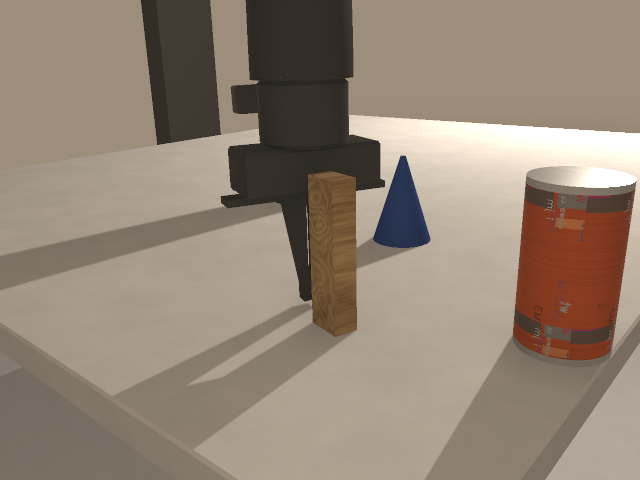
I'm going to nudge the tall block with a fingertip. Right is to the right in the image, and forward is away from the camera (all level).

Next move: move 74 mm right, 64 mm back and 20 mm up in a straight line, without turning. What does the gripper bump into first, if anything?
The tall block
